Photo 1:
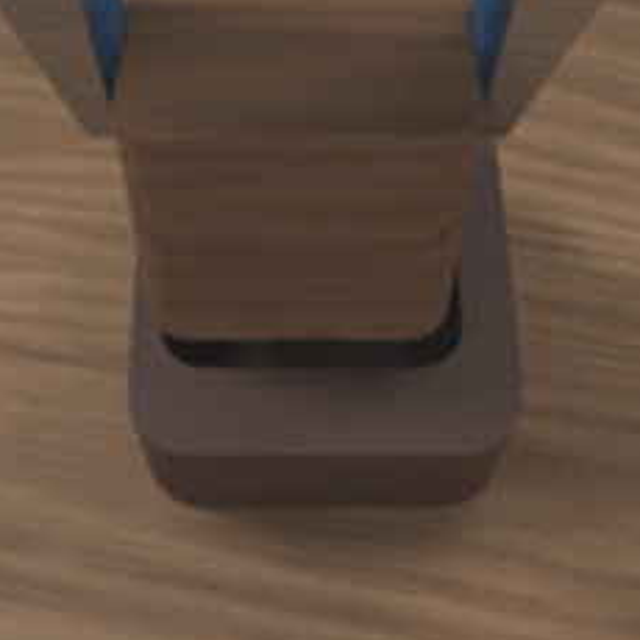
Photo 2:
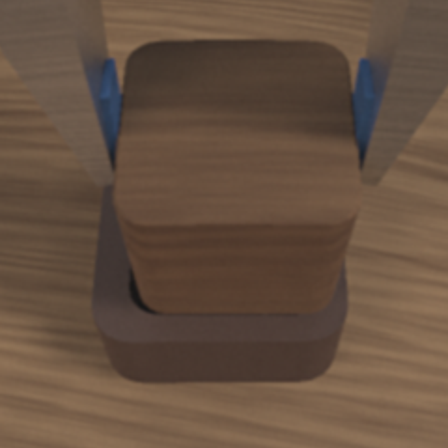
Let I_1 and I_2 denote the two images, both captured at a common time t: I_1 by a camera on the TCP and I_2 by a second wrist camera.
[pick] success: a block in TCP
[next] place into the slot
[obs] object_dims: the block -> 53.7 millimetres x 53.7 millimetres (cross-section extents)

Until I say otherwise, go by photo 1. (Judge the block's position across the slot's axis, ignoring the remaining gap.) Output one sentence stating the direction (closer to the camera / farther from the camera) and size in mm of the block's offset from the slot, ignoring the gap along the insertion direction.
The block is 1.2 mm farther from the camera.

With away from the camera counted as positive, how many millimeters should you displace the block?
-1.2 mm

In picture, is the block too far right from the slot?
No

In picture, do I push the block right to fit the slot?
Yes

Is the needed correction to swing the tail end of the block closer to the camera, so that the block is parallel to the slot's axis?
Yes

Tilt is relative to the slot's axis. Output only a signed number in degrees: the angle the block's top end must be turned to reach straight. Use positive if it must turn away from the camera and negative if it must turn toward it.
-6
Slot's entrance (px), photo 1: (310, 238)
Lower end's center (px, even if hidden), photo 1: (298, 224)
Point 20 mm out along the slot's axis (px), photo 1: (311, 176)
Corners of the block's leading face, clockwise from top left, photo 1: (169, 130), (426, 129), (446, 338), (149, 338)
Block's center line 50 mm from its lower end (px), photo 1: (297, 19)
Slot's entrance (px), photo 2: (228, 230)
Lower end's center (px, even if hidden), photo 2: (236, 228)
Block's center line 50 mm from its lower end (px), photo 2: (237, 122)
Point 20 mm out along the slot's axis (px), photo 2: (227, 188)
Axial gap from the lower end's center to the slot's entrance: 3.0 mm
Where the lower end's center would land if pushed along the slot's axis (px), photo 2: (236, 234)
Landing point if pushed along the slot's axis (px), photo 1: (298, 233)
